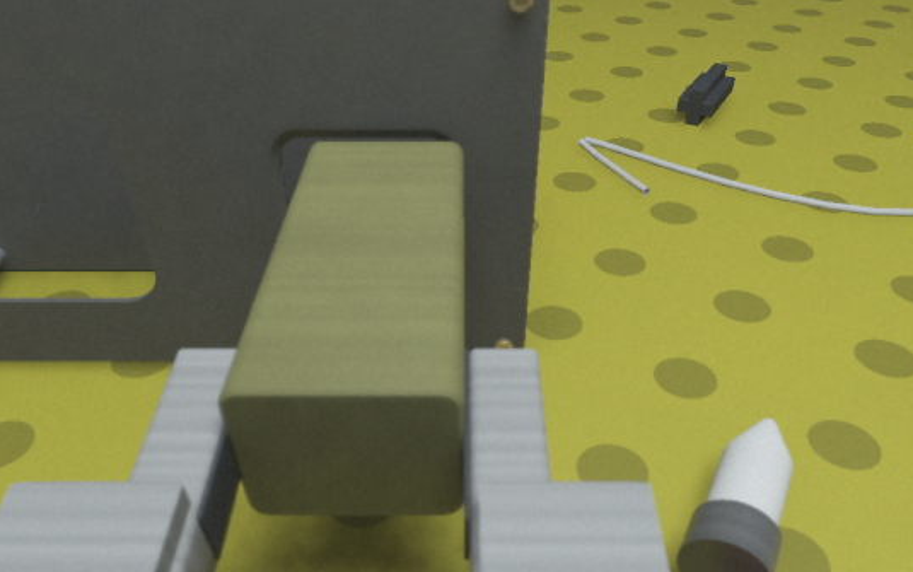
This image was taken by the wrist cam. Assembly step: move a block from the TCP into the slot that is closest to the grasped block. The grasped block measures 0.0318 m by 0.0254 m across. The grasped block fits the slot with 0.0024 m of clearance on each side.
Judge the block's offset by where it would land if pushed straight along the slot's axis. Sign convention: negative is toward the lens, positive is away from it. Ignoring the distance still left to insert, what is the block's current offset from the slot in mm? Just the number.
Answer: -4.0
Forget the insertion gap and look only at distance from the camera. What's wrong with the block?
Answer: Too close to the camera.
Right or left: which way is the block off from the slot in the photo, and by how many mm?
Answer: Right, 3.9 mm
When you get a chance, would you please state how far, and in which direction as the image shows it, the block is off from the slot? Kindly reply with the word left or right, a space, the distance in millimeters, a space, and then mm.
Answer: right 3.9 mm
